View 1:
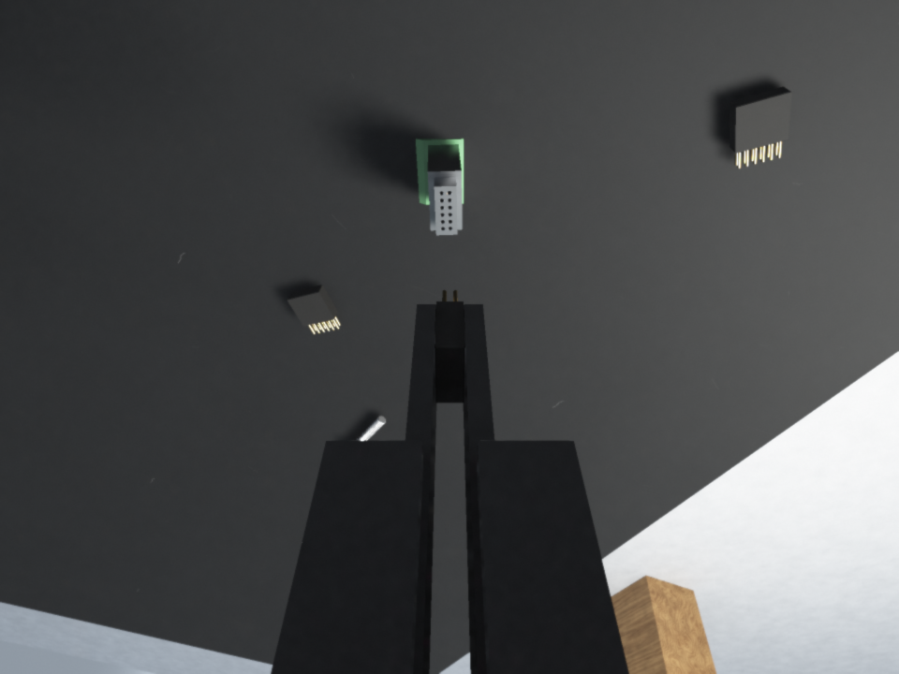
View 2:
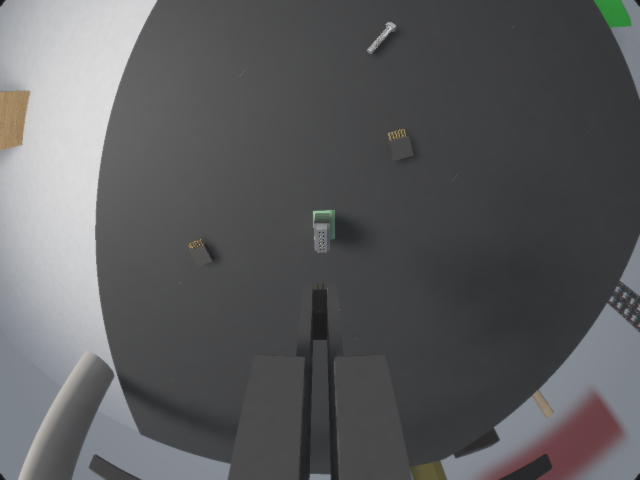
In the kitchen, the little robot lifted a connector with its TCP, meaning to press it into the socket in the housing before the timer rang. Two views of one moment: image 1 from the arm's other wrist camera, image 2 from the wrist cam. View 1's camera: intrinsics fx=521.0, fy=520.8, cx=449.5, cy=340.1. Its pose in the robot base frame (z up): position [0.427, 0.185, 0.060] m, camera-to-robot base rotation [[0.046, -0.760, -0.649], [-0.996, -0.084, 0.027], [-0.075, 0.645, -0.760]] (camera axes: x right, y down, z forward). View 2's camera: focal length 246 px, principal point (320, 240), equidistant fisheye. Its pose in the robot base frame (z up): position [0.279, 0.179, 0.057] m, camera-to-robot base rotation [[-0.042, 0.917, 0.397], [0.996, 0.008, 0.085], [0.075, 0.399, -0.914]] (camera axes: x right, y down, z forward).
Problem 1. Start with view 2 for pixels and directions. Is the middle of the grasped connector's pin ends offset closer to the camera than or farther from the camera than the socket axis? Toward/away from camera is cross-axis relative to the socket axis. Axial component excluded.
farther
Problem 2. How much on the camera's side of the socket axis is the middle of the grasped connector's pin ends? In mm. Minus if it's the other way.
-2
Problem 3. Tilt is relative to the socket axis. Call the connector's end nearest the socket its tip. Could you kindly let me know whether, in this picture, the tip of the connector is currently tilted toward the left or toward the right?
The tip is tilted toward the left.
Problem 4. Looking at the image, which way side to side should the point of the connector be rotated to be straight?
Right
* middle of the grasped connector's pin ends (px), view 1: (449, 313)
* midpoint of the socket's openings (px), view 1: (446, 211)
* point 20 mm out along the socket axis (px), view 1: (447, 241)
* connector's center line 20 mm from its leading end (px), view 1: (449, 369)
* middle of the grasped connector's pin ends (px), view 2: (320, 294)
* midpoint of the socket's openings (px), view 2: (321, 241)
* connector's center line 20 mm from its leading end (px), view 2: (320, 323)
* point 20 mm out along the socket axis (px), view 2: (321, 254)
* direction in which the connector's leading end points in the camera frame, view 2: [0.00, -0.42, 0.91]
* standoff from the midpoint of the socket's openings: 59 mm
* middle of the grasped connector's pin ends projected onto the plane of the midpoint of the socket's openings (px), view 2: (322, 244)
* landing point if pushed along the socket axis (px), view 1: (444, 205)
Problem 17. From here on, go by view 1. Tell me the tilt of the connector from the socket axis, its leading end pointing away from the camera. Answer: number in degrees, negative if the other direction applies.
+1
